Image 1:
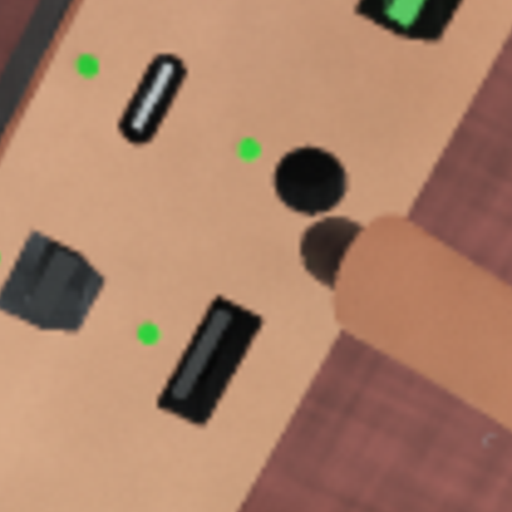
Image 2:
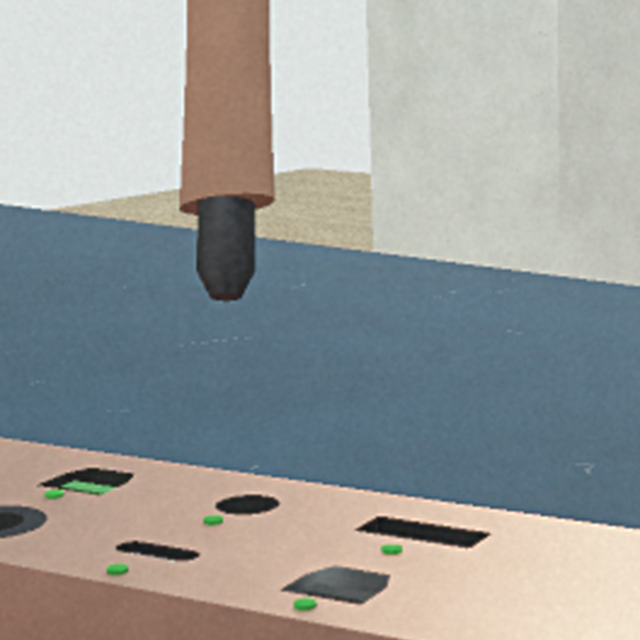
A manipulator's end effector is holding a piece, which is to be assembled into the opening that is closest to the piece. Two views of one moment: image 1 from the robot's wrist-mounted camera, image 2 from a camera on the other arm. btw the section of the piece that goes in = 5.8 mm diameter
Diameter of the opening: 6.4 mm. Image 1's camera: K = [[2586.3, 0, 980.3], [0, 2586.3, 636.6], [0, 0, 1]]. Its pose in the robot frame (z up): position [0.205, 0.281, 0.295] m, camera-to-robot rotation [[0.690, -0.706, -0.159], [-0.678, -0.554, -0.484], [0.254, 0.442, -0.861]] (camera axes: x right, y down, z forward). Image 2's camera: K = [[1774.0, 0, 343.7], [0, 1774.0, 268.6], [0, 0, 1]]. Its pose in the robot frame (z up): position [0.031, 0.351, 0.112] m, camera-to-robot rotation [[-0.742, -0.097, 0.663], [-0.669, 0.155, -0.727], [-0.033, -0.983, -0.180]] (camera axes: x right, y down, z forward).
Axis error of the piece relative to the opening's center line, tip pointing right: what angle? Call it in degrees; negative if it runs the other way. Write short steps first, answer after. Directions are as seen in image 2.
Tip at (225, 297)
20 mm back along its center line: (227, 106)
If it were straight, that would be at (216, 95)
The difference has a component of 10.4 px right
At about 10.09 px/mm, that's 10.4 / 10.09 = 1.0 mm
Its tail end leans asin(1.0 / 20) = 3° that way, so its tip points left
So: -3
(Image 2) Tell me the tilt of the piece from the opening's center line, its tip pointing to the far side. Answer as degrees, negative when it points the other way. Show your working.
If it were straight, the piece would be seen about 79° from end-on
It's seen about 104° from end-on
Its tail end leans 104 - 79 = 25° to the far side, so its tip points to the near side
So: -25
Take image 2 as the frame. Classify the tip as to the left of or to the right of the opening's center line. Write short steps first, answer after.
Tip at (225, 297), opening at (247, 504)
Gap along the axis ≈ 21.4 mm
Pushed straight in, it lands at (235, 504)
Its miss has a component of 12.3 px left
Scale that way ≈ 9.92 px/mm
Offset = 12.3 / 9.92 = 1.2 mm
So: Left
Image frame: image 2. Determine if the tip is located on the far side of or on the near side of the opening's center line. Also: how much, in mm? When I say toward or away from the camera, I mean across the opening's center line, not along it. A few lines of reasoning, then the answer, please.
Image 2: tip at (225, 297), opening at (247, 504)
Image 1: tip at (318, 240), opening at (310, 181)
Let g be the gap along the axis, d the offset away from image 2's camera, and s the offset to the right in image 2
s ≈ -1.2 mm
In image 2 it looks 20.4 mm out along the axis: 0.95 g + 0.31 d = 20.4
In image 1 it looks 0.1 mm across the axis (right is positive): 1.0 d + 0.03 s = 0.1
Solving: g = 21.4 mm, d = 0.1 mm
So: 0.1 mm to the far side
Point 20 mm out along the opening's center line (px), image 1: (317, 249)
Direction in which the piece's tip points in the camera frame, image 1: [-0.64, -0.39, 0.66]
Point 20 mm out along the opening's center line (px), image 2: (238, 310)
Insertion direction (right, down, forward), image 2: [0.03, 0.98, 0.18]
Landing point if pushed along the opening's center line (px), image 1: (310, 167)
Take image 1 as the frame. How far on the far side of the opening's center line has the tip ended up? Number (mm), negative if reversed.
-1.2
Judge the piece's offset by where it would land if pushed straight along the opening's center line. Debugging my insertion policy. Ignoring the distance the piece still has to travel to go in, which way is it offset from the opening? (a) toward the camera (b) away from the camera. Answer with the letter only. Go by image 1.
a
